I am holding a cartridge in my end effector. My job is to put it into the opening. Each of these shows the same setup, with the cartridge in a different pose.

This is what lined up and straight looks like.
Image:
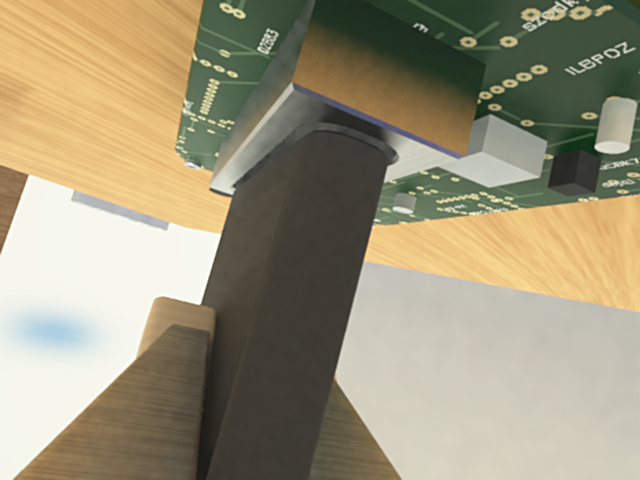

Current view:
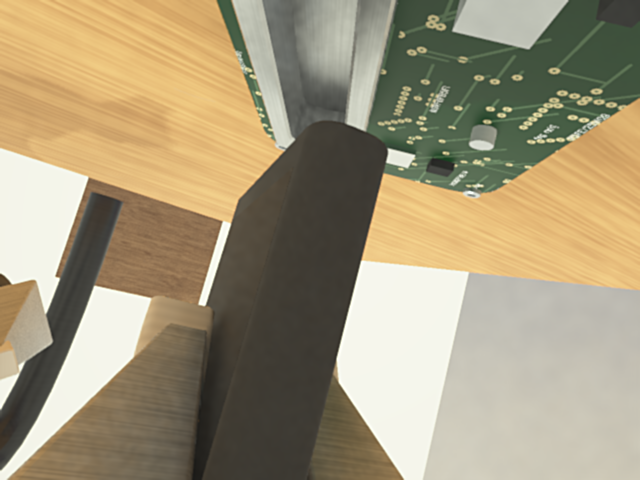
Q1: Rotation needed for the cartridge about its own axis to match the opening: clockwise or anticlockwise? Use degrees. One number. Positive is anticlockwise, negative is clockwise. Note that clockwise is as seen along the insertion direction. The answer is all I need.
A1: 20

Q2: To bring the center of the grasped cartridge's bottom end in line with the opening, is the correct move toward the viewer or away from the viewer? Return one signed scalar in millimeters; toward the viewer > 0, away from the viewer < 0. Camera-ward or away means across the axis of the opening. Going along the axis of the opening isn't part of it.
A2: 4.8

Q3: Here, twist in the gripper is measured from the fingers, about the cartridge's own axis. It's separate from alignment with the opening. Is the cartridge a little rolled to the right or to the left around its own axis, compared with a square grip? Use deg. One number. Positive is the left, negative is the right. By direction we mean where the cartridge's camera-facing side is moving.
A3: 1

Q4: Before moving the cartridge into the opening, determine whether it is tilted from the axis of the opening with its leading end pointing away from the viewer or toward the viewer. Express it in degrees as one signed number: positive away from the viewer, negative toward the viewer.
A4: 4
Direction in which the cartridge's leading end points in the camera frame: [0.26, -0.95, 0.19]

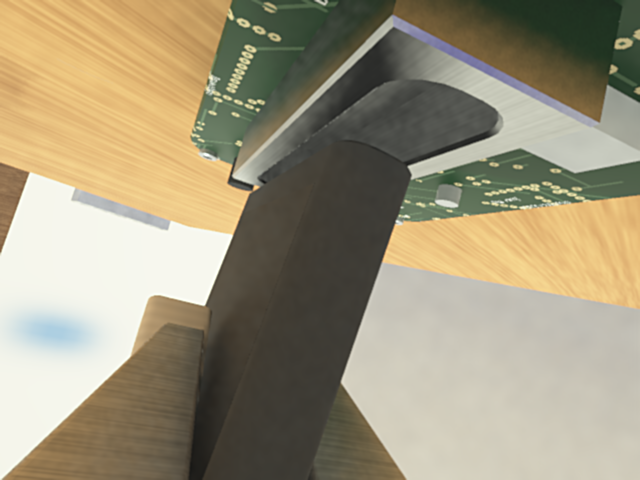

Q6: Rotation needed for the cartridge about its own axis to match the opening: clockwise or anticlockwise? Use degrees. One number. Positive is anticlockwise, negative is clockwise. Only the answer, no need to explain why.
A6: 0

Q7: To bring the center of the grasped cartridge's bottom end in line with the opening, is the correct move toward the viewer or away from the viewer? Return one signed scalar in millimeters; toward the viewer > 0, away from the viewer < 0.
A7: 11.4

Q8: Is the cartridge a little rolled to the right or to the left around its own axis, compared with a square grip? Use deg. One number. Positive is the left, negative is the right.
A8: 0

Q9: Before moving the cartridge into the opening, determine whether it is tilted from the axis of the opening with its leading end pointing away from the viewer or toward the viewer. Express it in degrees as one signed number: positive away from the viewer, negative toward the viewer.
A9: 1
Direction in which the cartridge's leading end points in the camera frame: [0.34, -0.93, 0.15]

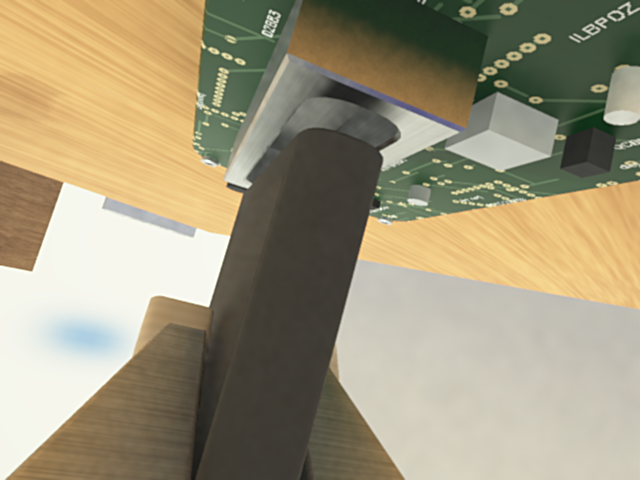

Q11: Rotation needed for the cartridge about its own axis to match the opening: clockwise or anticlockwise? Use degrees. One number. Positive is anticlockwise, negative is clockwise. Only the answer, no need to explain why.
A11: 0

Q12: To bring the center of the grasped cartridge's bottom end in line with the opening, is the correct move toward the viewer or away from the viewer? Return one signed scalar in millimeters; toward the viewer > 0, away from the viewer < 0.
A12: 0.2

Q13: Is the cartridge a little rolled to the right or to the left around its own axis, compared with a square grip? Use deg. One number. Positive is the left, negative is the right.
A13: 3

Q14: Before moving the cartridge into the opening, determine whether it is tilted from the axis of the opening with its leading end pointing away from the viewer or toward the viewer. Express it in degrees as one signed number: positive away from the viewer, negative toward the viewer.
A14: 0
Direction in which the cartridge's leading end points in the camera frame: [0.26, -0.96, 0.13]

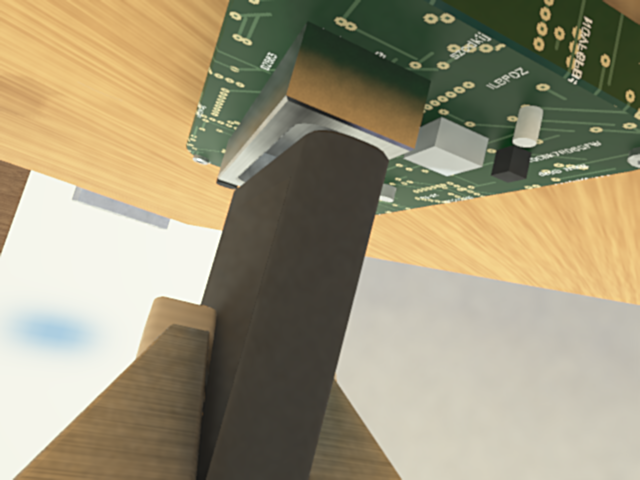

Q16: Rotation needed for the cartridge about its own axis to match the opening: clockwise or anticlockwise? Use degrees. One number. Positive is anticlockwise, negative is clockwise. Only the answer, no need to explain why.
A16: 0

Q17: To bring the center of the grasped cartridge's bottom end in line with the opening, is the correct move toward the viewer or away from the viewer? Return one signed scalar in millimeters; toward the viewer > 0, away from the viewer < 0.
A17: -15.6

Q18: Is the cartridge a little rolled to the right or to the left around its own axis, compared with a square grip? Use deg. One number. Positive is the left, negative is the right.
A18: 0

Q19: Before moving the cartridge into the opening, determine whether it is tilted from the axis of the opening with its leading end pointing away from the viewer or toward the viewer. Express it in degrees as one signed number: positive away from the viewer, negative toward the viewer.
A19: 0
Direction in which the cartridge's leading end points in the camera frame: [0.26, -0.96, 0.12]

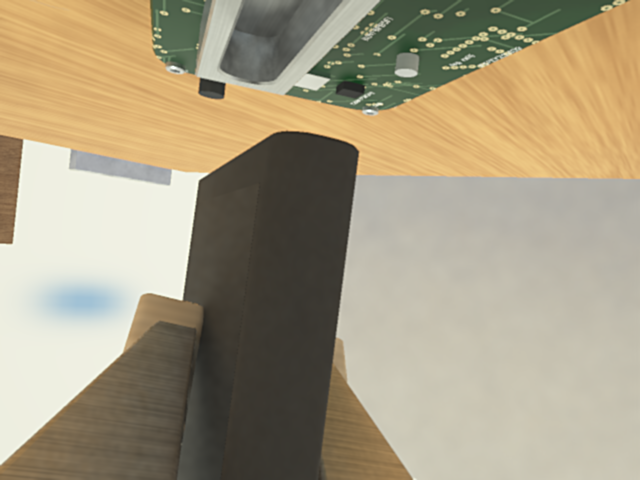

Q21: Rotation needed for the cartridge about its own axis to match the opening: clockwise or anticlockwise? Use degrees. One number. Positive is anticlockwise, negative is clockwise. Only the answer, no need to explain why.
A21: 4

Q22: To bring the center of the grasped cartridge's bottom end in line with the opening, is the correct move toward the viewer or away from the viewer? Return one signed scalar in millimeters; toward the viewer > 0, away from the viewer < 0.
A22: 3.9

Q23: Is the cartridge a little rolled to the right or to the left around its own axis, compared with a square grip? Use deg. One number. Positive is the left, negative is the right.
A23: -4

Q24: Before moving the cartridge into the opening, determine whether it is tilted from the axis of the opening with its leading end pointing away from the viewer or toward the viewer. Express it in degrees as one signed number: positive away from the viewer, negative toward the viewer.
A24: 3
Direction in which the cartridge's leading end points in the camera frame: [0.13, -0.99, 0.03]

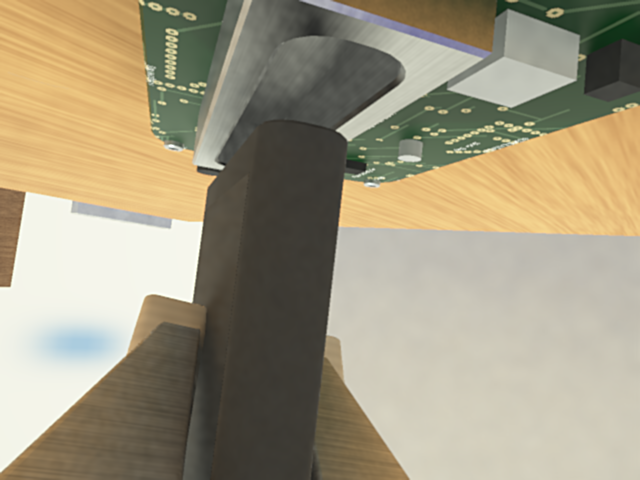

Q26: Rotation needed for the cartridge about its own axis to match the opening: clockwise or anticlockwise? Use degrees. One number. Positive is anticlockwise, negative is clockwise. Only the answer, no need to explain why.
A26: 1

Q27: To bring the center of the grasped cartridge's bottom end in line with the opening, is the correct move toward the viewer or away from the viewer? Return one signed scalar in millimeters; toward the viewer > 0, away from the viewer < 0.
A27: 8.8

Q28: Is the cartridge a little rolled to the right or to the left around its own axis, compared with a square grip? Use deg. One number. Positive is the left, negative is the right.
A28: 0

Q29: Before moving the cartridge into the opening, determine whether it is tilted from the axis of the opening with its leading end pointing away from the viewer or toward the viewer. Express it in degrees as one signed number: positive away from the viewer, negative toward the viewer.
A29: 0
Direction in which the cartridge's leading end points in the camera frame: [0.11, -0.99, 0.07]
